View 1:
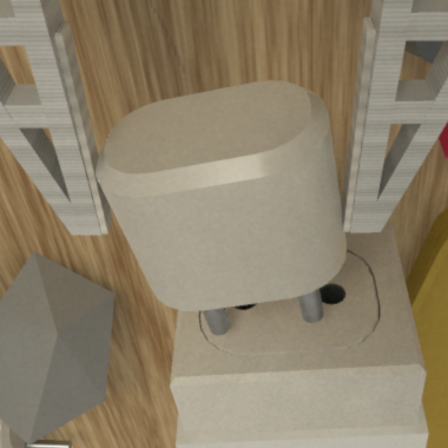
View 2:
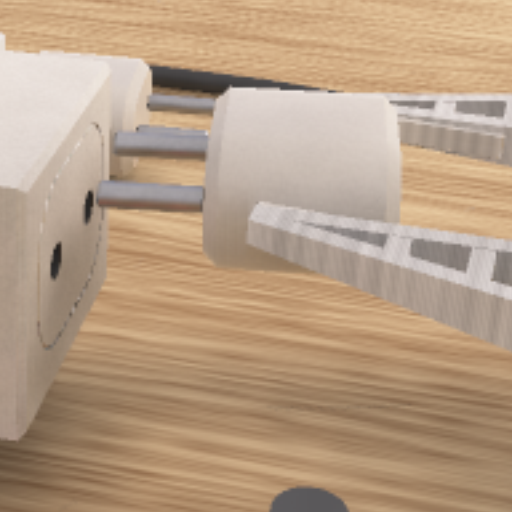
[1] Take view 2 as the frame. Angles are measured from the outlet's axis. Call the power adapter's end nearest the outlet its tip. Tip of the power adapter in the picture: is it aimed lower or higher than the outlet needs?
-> lower

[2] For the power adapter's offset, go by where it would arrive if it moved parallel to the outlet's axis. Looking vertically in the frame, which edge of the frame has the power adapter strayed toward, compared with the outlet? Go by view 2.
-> The top edge

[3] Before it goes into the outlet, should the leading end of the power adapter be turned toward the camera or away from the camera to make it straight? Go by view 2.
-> away

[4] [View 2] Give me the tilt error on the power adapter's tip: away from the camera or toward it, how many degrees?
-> Toward the camera, 5°

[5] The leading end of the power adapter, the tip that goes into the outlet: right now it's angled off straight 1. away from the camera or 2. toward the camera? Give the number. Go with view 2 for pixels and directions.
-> 2
